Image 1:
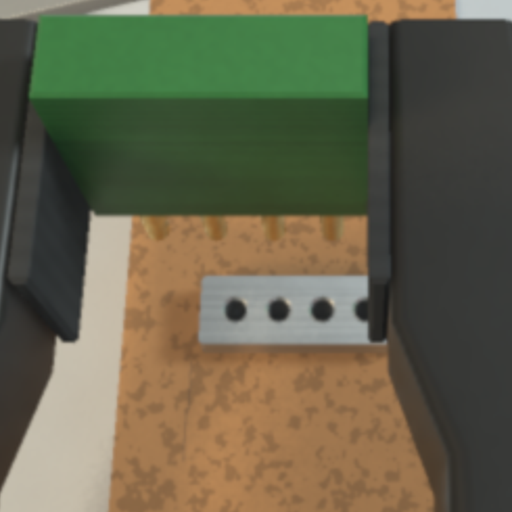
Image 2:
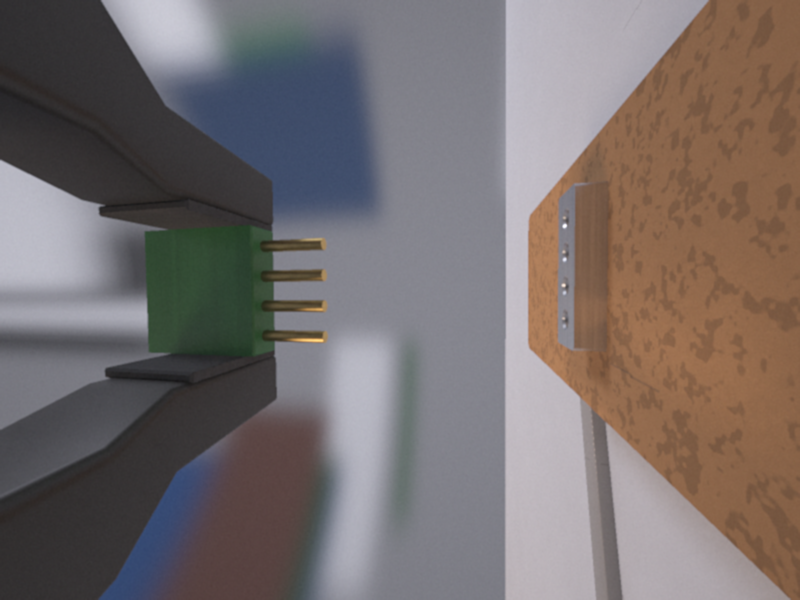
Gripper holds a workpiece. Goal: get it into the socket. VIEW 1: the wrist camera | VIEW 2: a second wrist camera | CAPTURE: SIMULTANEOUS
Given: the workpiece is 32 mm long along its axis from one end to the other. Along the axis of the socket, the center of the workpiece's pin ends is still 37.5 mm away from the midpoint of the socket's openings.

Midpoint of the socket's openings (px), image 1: (300, 309)
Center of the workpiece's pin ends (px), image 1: (245, 230)
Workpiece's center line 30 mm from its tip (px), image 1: (204, 71)
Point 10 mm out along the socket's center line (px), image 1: (296, 283)
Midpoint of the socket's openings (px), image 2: (565, 269)
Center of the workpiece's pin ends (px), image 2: (324, 290)
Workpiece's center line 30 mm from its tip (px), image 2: (172, 291)
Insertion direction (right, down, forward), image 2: [0.98, 0.00, -0.21]
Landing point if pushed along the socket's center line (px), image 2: (573, 288)
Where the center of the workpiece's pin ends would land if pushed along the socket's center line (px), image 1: (274, 342)
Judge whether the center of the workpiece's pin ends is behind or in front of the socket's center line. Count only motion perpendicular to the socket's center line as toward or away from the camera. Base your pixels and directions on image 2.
In front
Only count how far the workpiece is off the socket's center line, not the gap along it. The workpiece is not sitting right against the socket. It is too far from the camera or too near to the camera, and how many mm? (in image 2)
Too near to the camera, by 4.0 mm.
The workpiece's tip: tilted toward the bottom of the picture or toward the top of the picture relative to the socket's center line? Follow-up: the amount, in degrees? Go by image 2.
0.0°
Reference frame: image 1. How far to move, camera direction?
3.2 mm away from the camera.
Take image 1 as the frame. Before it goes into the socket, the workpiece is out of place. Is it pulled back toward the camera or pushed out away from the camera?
Pulled back
